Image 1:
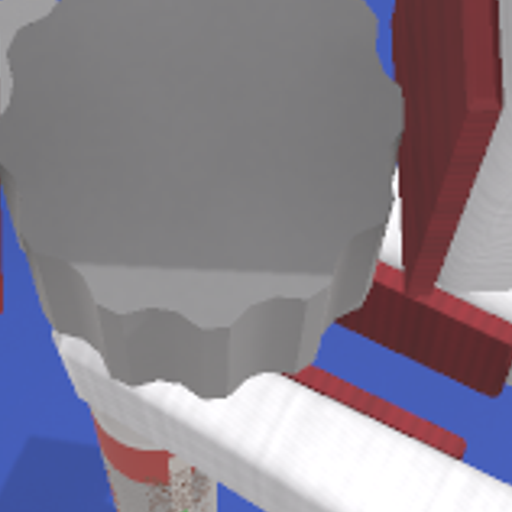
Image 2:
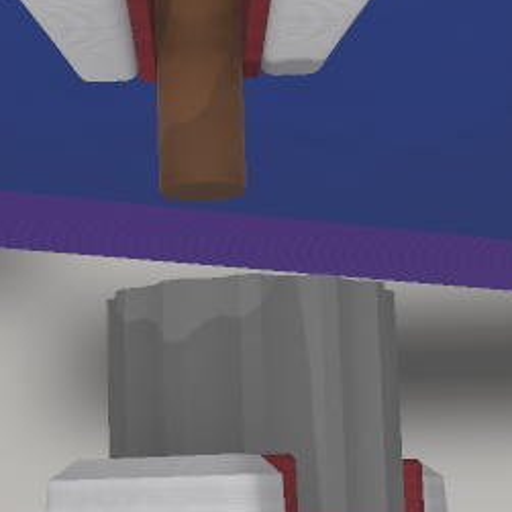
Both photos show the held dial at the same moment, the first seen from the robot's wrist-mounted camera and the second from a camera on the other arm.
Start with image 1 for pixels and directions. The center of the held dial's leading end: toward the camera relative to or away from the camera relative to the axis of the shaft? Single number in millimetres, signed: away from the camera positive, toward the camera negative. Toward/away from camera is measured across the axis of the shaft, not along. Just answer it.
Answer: -7.1
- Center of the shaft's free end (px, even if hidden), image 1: [127, 174]
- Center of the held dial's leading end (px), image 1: [200, 221]
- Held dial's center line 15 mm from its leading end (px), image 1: [199, 145]
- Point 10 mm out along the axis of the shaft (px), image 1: [122, 127]
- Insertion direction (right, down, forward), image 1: [0.04, 0.12, 0.99]
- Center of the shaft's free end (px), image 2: [202, 191]
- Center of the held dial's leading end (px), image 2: [249, 296]
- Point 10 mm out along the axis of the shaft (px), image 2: [205, 301]
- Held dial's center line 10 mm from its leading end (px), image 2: [253, 416]
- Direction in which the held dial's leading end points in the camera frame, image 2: [-0.02, -0.99, 0.16]
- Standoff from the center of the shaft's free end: 10.8 mm
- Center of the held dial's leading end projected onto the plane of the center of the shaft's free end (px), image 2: [245, 170]
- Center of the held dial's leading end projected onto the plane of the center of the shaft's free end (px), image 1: [201, 266]
